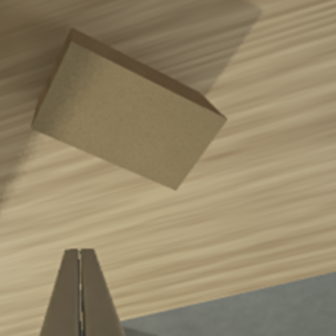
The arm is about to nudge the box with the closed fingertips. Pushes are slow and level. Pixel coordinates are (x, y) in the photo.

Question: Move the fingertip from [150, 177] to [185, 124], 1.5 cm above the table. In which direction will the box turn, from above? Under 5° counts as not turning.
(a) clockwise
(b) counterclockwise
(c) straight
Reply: b
